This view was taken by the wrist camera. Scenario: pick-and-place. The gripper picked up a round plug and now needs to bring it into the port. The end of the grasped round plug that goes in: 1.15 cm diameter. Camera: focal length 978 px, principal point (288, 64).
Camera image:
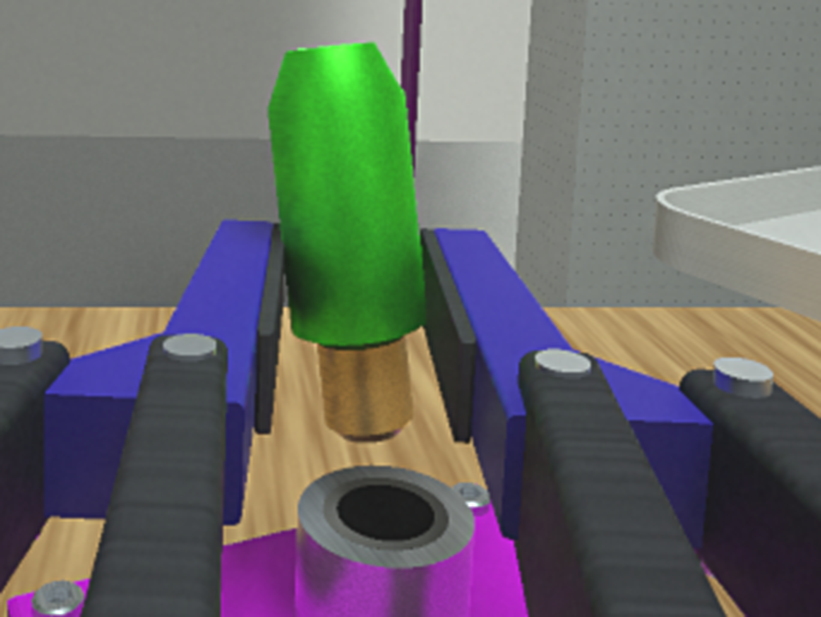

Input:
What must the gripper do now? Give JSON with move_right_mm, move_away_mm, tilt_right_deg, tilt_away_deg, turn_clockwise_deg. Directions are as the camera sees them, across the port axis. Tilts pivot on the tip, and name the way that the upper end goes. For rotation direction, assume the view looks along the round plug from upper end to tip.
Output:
{"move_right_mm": 2.4, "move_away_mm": -4.2, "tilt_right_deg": 9, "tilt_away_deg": -5, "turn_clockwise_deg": 0}
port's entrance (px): (385, 511)
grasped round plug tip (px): (370, 429)
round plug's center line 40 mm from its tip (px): (337, 121)
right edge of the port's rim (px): (434, 516)
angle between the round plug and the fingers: 95 deg
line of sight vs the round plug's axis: 68 deg
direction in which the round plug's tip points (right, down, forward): [0.11, 0.99, 0.03]
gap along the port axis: 8.5 mm
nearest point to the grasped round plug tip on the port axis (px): (388, 448)
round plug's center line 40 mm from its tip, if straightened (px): (384, 123)
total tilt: 10 deg
